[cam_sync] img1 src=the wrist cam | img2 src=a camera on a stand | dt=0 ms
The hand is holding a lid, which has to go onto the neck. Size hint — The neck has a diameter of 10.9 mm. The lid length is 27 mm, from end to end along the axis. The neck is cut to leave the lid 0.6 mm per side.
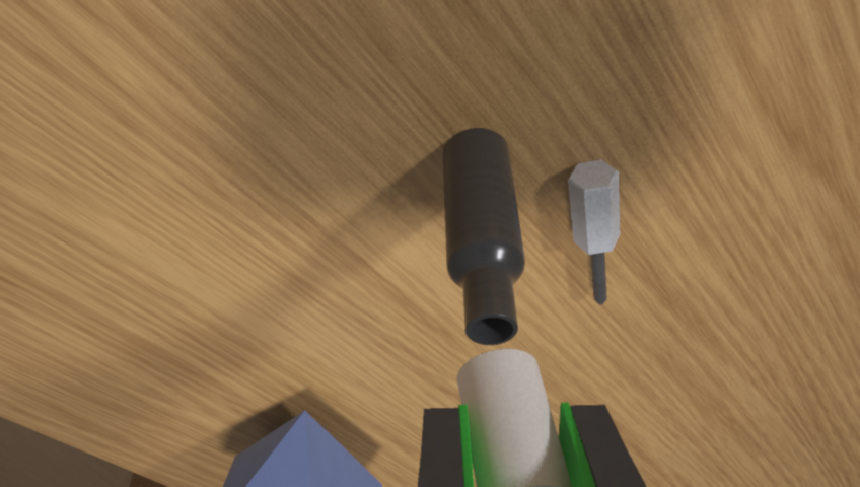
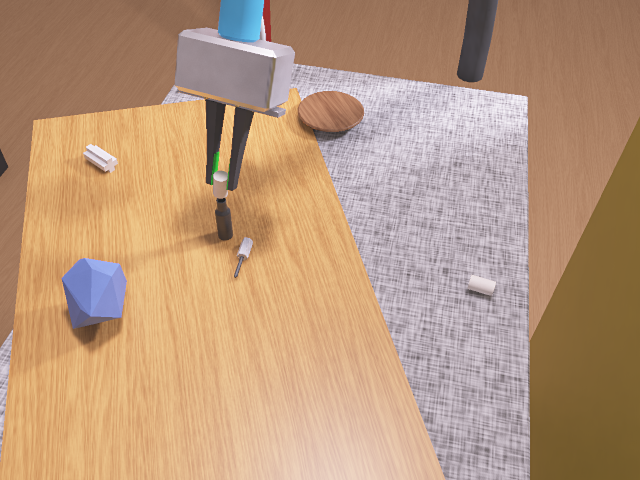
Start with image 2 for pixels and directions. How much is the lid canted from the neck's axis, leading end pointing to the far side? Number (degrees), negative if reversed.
+4
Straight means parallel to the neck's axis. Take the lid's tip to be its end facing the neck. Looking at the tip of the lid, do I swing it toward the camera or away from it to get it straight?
Toward
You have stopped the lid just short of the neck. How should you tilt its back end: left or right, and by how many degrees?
Left, 6°
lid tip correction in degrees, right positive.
6
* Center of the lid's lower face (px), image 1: [496, 371]
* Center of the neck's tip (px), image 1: [491, 330]
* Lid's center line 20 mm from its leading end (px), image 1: [519, 468]
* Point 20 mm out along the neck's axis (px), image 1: [499, 418]
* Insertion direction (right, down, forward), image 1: [-0.01, -0.72, 0.69]
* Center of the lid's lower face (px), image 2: [220, 193]
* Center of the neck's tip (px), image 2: [221, 199]
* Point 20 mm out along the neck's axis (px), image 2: [219, 186]
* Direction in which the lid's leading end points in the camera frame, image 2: [-0.13, 0.64, 0.76]
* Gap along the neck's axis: 9.9 mm
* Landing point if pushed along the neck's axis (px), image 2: [221, 199]
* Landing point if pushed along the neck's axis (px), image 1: [493, 330]
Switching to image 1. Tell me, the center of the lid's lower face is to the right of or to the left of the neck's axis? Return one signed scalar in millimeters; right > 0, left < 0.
+0.3
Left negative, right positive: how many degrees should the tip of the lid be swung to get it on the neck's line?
7°
